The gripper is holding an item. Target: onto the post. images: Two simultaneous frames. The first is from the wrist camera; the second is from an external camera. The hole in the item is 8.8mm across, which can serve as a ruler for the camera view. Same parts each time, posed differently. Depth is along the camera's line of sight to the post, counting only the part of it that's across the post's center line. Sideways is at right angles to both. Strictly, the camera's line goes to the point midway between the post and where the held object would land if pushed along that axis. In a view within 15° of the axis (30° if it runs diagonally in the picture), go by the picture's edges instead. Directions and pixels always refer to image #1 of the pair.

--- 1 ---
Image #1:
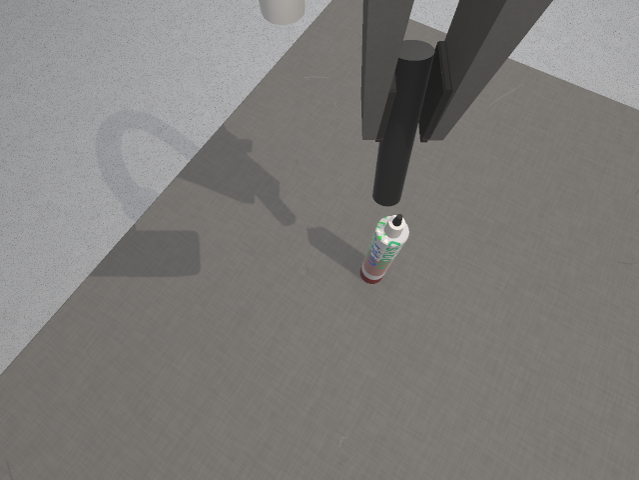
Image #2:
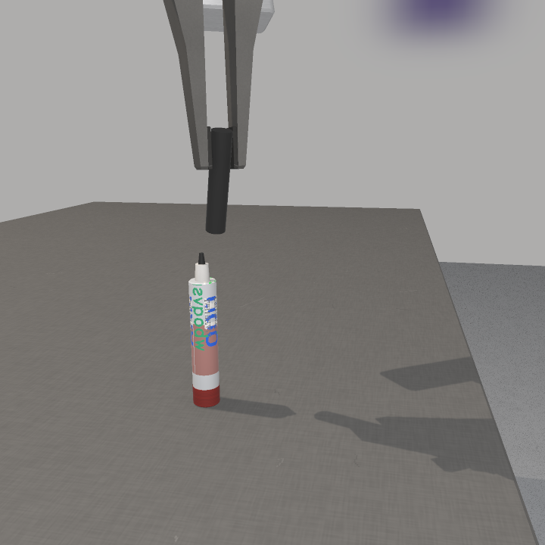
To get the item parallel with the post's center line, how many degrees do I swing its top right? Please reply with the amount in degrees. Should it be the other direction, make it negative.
+8
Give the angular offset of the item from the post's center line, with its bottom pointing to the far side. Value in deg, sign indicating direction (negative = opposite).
-12
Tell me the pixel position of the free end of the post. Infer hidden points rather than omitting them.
[399, 216]

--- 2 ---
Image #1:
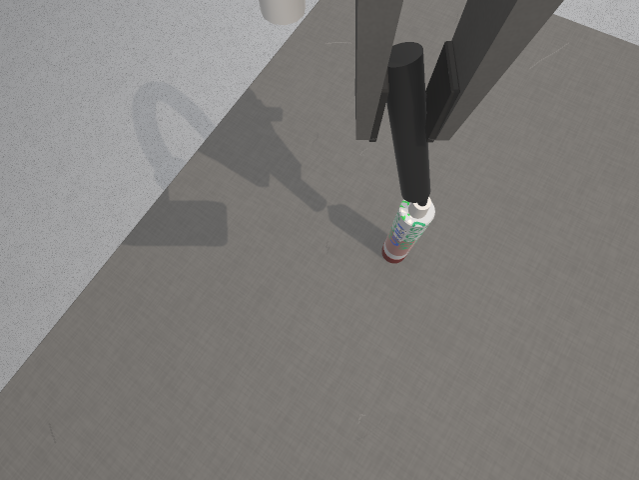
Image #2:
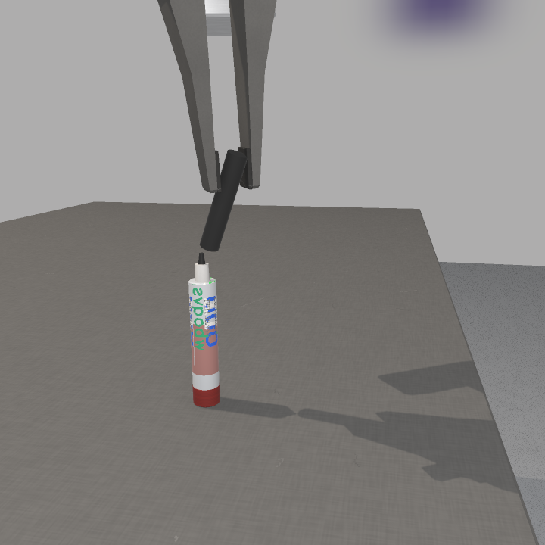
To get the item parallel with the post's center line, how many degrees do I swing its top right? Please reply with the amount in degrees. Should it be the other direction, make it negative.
+20
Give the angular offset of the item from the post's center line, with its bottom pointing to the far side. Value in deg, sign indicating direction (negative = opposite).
-8
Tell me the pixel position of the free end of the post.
[425, 195]

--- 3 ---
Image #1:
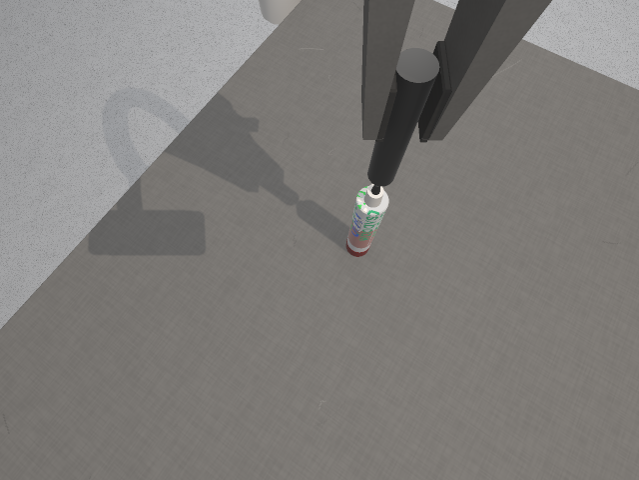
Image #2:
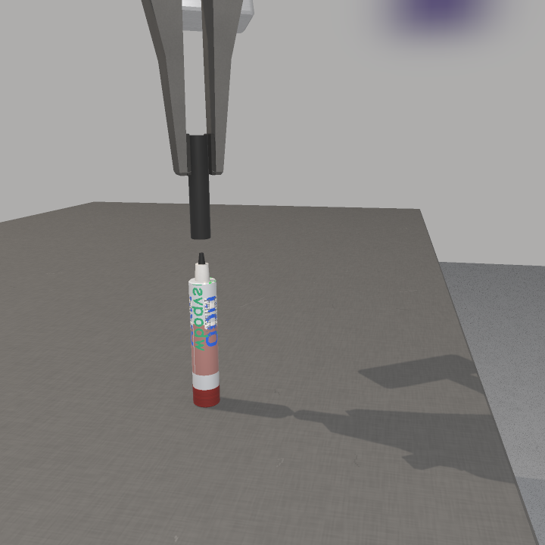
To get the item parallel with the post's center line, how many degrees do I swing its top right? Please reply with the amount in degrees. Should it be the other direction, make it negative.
0
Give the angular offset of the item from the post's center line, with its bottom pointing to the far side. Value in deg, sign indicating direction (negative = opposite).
0
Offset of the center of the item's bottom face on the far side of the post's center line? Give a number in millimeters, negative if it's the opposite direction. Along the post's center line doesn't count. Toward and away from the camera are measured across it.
0.0
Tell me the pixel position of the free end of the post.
[377, 184]

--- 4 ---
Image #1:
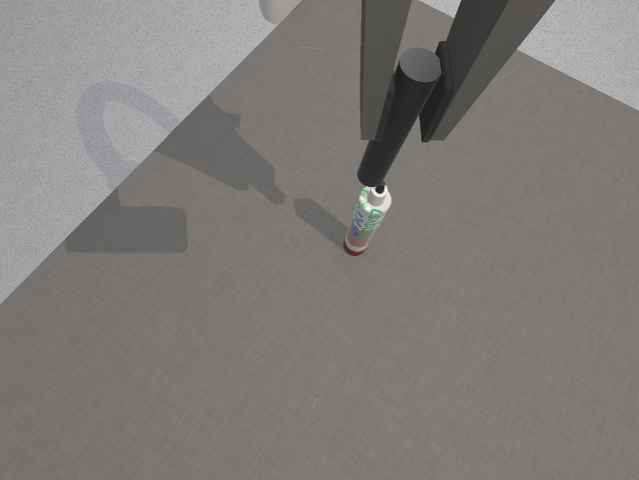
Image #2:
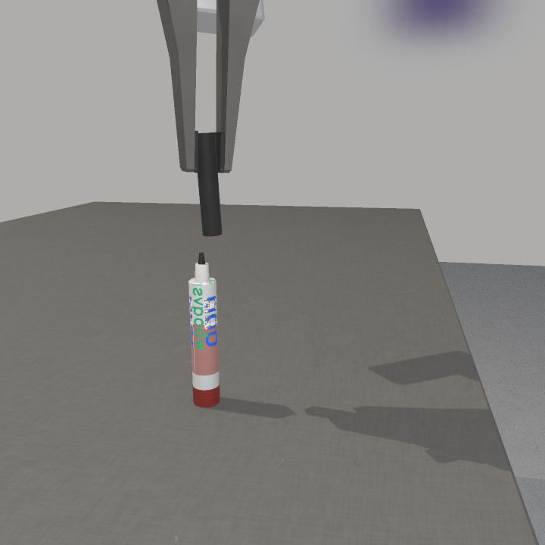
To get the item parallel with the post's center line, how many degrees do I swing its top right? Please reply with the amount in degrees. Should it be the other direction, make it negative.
-3
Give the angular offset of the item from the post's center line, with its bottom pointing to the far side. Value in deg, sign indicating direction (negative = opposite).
-1
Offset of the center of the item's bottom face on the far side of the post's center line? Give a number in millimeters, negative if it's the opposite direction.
-4.3
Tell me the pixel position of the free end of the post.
[382, 183]
